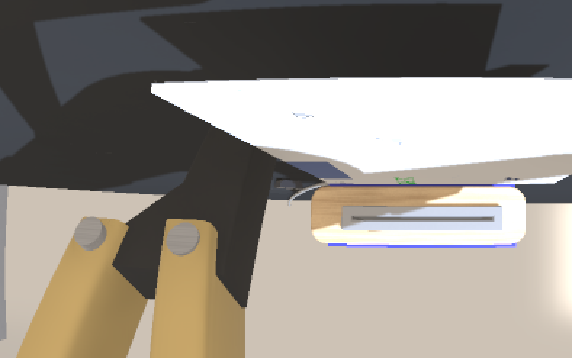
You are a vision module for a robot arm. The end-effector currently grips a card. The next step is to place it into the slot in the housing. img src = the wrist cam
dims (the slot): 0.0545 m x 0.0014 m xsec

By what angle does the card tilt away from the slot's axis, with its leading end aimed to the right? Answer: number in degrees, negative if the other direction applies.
0

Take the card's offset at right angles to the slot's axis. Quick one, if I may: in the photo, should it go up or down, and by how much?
Down, 6.1 mm

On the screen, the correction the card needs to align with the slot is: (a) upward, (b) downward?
(b) downward
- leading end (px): [441, 182]
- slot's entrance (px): [421, 218]
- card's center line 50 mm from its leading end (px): [441, 149]
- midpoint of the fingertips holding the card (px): [441, 137]
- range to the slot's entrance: 21.2 cm

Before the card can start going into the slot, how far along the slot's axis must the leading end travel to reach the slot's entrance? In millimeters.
Unclear when looking along the axis: probably 62 to 85 mm. A look from the side would settle it.
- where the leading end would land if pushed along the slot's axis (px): [441, 203]
